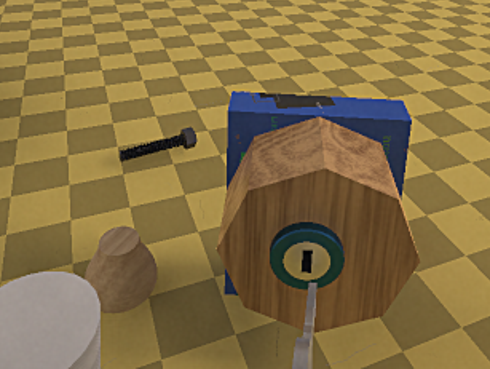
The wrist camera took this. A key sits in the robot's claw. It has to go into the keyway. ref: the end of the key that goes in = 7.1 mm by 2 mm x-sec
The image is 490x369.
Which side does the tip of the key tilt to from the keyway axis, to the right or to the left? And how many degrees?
7° right
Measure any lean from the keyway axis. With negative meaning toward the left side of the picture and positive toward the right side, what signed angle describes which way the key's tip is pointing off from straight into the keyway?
+7°
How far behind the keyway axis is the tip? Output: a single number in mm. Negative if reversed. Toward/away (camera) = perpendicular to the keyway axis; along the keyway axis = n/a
+5.4
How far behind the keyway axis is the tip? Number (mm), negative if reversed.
+5.4
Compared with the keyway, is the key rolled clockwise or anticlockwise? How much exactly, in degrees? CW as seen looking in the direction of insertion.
4° anticlockwise
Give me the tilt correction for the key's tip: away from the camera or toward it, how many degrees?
Toward the camera, 6°
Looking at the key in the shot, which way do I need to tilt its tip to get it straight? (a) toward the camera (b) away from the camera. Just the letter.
a
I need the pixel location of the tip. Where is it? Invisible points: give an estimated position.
(312, 285)
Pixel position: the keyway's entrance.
(306, 261)
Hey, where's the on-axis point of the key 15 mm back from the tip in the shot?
(308, 331)
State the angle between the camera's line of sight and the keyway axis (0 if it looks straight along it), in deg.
44
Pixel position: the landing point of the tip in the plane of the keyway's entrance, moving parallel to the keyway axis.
(312, 276)
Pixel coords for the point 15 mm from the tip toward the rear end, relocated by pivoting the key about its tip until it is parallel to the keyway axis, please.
(315, 336)
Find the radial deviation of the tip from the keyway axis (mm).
5.5
